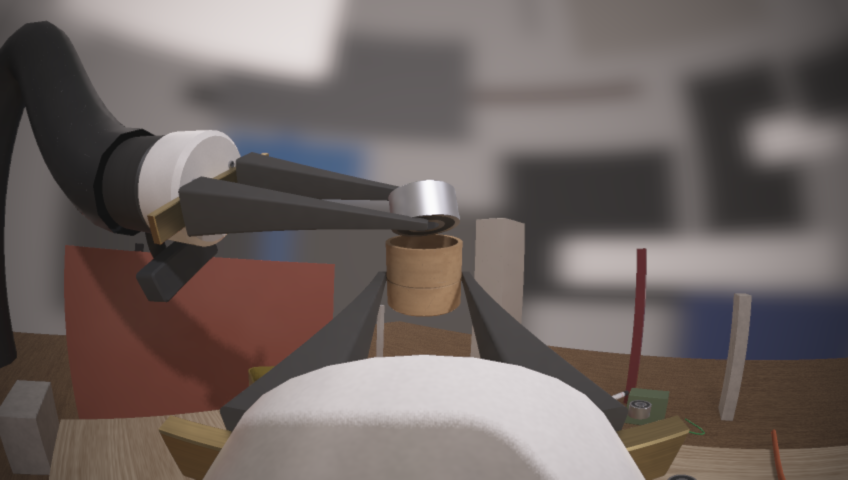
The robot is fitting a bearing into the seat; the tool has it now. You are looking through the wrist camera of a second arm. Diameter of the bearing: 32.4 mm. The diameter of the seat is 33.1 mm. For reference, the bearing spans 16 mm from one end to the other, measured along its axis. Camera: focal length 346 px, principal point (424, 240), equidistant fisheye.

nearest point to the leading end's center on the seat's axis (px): (424, 225)
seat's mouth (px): (424, 241)
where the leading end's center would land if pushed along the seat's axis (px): (425, 242)
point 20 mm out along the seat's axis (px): (424, 199)
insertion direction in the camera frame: [0.00, 0.98, 0.21]

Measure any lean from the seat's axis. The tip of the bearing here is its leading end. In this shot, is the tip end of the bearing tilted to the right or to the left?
It's tilted to the right.

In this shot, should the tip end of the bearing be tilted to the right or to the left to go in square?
It should be tilted to the left.
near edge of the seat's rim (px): (423, 249)
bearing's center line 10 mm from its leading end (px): (423, 206)

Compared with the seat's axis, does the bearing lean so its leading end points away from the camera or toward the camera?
toward

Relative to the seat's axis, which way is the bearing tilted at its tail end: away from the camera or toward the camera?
away
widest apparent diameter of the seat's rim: 69 px
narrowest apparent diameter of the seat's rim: 15 px

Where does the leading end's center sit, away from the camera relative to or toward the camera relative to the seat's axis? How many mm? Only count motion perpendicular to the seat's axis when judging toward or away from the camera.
Can't tell exactly from this view: somewhere between 10.0 mm toward and 0.0 mm. I'd look again from closer, or from another side.
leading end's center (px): (425, 226)
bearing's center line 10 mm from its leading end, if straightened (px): (425, 205)
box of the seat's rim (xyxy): [389, 234, 458, 249]
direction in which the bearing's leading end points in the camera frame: [0.12, 0.96, -0.26]
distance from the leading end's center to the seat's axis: 3.6 mm
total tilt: 28.5°
